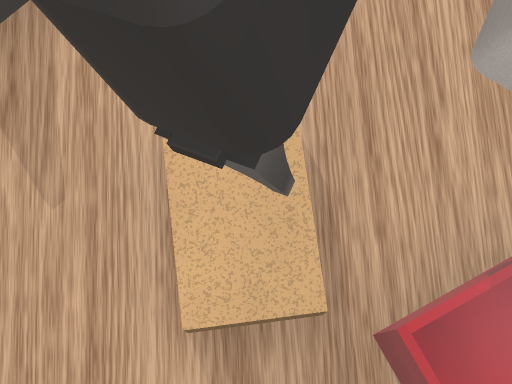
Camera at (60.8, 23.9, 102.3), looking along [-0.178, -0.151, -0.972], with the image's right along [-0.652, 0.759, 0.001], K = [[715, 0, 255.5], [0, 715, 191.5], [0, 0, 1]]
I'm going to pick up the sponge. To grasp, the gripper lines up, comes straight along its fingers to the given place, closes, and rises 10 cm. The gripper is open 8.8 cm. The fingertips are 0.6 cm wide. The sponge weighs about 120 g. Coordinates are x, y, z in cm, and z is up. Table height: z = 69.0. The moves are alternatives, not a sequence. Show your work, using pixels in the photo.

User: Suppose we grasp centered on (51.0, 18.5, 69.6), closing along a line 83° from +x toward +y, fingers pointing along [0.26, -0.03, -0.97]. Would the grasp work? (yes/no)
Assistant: Open fingertips: (242, 67) and (368, 196)
Their height above the table: 0.6 cm
Way in: clear.
The fingers overlap it by 1.1 cm from their tips.
They meet a corner or a slope.
That's too steep for friction to hold.
Answer: no

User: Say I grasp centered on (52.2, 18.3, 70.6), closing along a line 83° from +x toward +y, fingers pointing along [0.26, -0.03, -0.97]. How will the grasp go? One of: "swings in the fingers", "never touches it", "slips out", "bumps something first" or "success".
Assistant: Open fingertips: (221, 72) and (350, 206)
Their height above the table: 1.6 cm
Way in: clear.
The fingers overlap it by 1.2 cm from their tips.
They meet a corner or a slope.
That's too steep for friction to hold.
Answer: slips out
